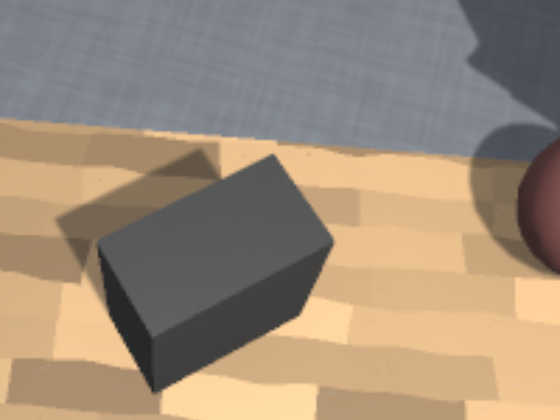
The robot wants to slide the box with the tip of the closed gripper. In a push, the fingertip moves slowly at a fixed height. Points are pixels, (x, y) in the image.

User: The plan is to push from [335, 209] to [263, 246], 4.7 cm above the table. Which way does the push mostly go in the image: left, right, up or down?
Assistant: left

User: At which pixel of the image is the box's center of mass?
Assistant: [209, 282]

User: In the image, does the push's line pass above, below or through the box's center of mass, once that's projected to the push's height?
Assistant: Through it

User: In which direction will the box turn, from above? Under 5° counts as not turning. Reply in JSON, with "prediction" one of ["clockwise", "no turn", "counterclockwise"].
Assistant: {"prediction": "no turn"}
